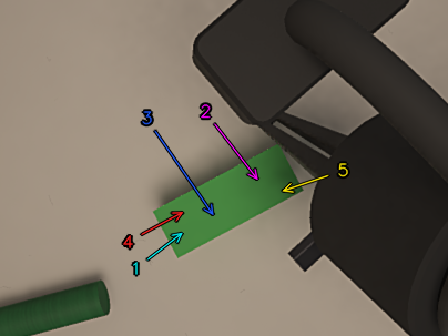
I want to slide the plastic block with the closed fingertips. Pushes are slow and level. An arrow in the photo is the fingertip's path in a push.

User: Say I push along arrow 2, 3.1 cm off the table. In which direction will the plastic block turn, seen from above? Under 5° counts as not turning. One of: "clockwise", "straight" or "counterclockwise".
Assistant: clockwise
